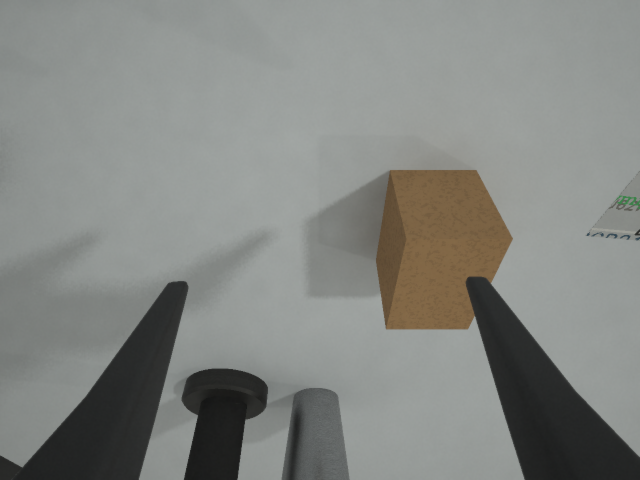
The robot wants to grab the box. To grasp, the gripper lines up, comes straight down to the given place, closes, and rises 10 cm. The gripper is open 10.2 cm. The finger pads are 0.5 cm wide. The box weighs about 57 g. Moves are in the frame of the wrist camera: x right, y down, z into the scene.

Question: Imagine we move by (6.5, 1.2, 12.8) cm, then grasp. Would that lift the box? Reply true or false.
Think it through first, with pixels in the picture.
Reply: Open fingertips: (342, 280) and (488, 278)
Their height above the table: 1.6 cm
Way in: clear.
The fingers overlap it by 4.2 cm from their tips.
Width at the pads: 5.0 cm
Once gripped, the pads press on it head-on.
Weight: about 57 g
Center of mass: (430, 252), 4.2 cm horizontally from the middle of where it's gripped
The pads can hold that.
Answer: true
